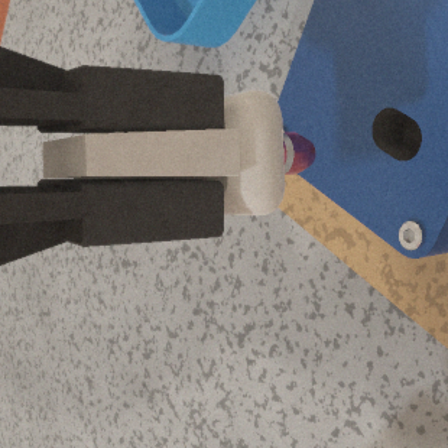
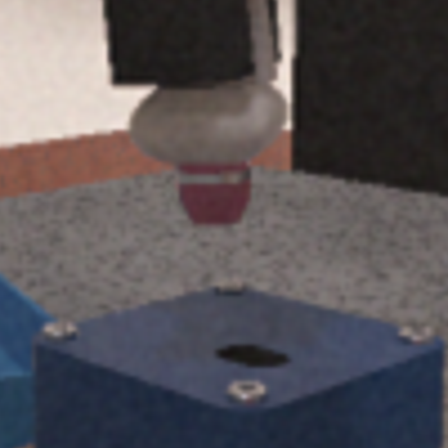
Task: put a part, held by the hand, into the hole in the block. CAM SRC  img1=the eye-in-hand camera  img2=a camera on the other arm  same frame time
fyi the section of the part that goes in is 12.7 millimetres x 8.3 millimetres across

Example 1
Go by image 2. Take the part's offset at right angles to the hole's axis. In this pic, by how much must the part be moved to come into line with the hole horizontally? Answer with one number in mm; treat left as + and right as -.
-6 mm
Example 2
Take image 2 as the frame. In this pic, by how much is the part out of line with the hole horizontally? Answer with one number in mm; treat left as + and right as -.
+6 mm
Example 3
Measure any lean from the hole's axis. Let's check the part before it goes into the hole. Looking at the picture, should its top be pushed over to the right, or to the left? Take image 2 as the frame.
Right
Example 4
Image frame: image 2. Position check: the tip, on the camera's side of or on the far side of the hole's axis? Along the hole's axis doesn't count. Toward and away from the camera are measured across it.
camera's side
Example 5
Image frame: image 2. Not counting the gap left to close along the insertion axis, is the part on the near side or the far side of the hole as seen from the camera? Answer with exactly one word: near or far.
near
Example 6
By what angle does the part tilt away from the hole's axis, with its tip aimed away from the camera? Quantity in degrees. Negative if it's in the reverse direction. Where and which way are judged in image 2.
1
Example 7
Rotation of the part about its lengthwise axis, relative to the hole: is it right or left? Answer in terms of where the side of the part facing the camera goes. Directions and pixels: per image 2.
right
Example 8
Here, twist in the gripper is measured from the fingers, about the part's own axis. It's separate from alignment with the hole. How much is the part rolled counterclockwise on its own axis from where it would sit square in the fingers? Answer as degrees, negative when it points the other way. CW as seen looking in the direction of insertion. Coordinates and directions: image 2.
3
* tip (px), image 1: (301, 153)
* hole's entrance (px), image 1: (396, 134)
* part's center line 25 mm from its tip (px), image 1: (198, 155)
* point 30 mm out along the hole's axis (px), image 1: (303, 128)
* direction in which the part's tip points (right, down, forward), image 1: [0.79, -0.02, 0.62]
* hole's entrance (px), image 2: (252, 356)
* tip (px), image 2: (216, 222)
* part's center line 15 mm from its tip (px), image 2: (211, 137)
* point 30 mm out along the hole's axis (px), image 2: (253, 191)
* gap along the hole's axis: 25 mm
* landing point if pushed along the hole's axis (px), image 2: (216, 361)
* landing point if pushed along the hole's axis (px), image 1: (377, 155)
